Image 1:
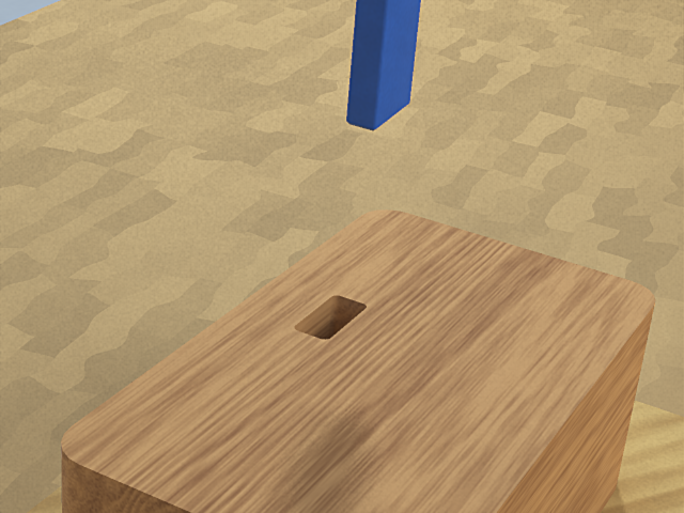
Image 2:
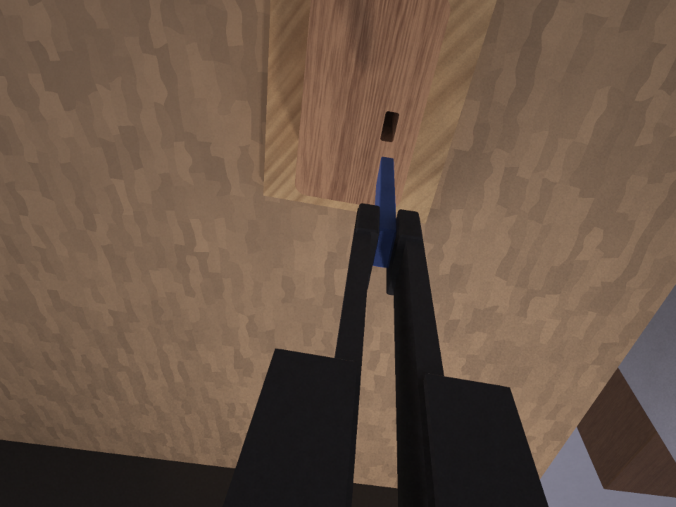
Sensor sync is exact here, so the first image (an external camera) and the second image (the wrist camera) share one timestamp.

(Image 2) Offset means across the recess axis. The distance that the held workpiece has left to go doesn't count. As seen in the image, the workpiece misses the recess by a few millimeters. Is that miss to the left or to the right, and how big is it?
To the left, 2.9 mm
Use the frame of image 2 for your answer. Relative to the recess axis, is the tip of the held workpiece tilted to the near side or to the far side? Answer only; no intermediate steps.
far side
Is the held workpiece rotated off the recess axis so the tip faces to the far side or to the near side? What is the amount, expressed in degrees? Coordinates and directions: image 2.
far side, 2.8 degrees
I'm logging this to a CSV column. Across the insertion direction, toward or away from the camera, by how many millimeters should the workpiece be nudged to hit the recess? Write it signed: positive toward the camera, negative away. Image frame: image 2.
9.9
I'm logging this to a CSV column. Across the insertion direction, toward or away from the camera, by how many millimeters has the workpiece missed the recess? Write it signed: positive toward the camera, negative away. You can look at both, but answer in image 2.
-9.9
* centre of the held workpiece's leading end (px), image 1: (378, 115)
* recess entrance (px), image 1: (331, 316)
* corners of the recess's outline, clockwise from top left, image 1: (291, 328), (334, 294), (369, 305), (327, 341)
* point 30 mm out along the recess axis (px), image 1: (344, 165)
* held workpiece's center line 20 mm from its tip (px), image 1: (388, 6)
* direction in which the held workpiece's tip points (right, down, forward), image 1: [-0.08, 0.87, 0.49]
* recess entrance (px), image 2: (389, 127)
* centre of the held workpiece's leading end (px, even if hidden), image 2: (384, 171)
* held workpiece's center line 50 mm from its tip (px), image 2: (384, 219)
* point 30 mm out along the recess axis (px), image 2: (390, 146)
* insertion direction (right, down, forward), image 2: [0.10, -0.57, 0.82]
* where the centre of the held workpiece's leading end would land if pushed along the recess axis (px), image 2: (384, 145)
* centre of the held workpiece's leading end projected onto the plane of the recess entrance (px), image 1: (360, 295)
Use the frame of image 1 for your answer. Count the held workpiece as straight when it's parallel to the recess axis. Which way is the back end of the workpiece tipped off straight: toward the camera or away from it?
The back end is tipped toward the camera.
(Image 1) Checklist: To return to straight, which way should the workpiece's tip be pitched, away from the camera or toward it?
The tip should be pitched 2.8° toward the camera.
